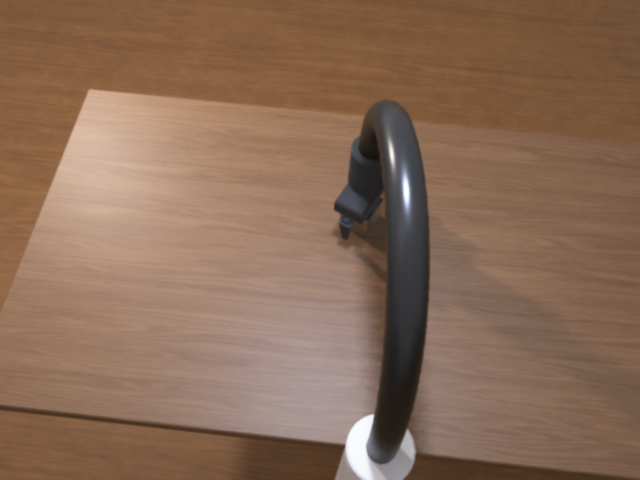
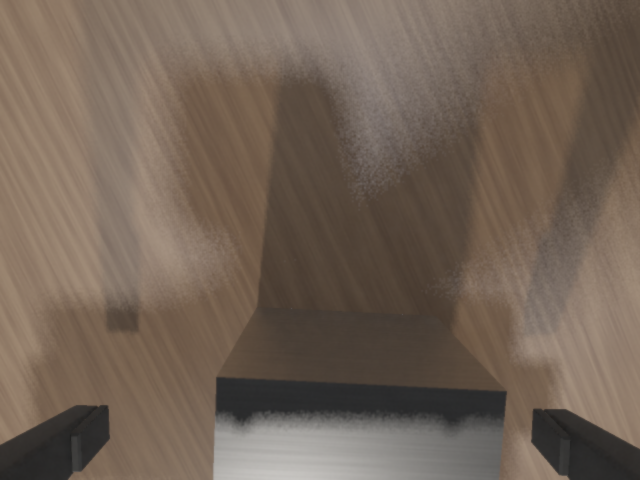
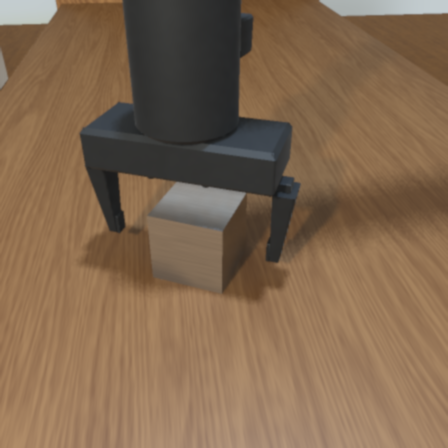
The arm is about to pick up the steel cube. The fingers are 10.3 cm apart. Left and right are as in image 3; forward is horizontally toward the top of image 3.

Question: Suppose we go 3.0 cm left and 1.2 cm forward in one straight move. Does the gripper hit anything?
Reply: Yes
